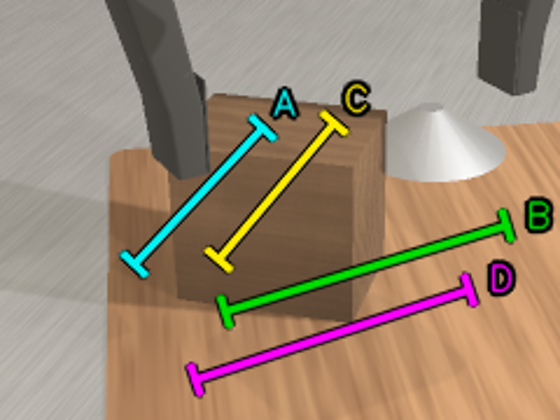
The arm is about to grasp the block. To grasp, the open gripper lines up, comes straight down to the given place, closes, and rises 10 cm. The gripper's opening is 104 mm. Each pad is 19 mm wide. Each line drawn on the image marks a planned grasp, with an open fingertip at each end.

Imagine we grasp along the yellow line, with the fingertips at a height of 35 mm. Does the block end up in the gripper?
Yes
